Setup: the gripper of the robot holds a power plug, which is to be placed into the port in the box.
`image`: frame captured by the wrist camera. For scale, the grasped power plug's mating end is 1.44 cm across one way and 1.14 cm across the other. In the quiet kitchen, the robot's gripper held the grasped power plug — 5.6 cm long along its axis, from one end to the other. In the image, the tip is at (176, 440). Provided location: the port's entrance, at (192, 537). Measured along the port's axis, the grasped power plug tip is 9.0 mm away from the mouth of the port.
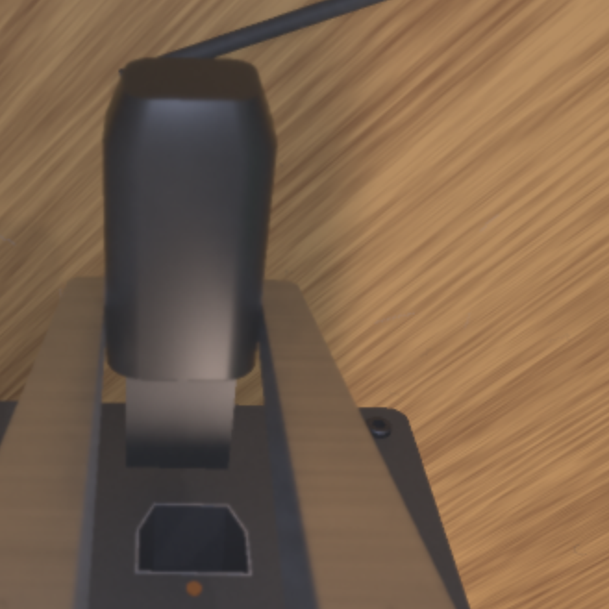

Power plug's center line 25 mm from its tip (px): (182, 301)
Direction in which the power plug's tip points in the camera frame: [-0.01, 0.82, 0.57]
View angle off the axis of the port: 42 deg
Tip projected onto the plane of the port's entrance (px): (174, 485)
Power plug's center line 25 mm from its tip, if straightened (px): (181, 297)
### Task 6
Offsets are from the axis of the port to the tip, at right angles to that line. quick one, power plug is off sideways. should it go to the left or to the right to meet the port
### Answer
to the right
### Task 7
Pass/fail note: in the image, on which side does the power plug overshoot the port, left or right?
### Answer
Left
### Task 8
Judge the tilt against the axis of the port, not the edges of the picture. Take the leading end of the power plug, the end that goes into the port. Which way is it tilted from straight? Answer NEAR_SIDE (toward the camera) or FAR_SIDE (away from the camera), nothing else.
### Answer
FAR_SIDE
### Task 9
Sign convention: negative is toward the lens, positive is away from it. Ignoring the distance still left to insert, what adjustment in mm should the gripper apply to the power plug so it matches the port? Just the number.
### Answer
-10.0
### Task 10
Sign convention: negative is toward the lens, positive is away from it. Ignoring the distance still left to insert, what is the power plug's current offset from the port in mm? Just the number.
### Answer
10.0
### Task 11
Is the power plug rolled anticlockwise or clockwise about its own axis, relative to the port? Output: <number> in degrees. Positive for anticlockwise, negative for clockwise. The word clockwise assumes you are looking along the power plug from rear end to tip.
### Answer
0
